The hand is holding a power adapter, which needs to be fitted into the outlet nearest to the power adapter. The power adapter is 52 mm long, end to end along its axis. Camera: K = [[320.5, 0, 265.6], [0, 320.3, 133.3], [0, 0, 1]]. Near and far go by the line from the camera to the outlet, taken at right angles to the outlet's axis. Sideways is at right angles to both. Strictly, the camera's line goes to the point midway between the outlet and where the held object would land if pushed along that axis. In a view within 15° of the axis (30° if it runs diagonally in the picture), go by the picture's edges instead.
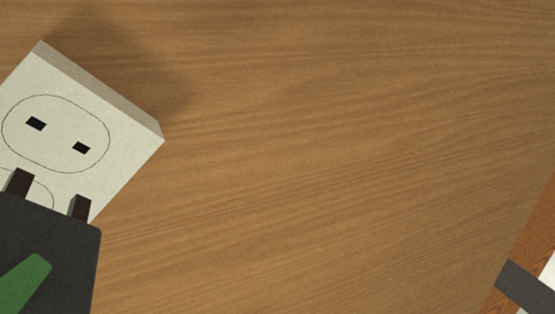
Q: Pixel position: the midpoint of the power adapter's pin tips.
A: (54, 186)

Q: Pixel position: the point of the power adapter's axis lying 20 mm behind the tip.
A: (39, 228)

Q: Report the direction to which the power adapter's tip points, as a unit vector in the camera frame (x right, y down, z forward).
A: [-0.28, -0.55, 0.79]

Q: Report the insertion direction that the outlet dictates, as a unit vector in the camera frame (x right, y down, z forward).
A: [-0.42, -0.42, 0.80]

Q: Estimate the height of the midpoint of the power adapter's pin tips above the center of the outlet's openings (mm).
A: 42.1

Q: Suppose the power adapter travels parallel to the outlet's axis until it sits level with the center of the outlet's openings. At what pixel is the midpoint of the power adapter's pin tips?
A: (63, 139)

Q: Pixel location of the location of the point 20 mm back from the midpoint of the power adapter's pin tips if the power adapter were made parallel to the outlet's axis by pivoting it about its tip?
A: (47, 220)

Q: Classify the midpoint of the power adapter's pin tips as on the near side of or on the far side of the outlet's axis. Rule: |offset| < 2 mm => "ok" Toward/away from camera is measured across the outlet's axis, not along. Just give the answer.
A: ok

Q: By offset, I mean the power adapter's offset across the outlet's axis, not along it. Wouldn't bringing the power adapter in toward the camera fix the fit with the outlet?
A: Yes

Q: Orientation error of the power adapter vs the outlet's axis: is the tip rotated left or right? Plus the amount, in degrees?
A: 5° right

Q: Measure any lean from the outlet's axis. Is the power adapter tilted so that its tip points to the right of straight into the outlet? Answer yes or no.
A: yes

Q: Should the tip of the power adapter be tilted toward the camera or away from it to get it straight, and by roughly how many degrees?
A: Away from the camera, 10°

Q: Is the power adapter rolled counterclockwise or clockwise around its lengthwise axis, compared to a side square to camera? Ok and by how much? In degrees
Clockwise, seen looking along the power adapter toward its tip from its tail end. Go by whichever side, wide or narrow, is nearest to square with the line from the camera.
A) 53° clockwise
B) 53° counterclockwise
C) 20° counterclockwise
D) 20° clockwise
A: D
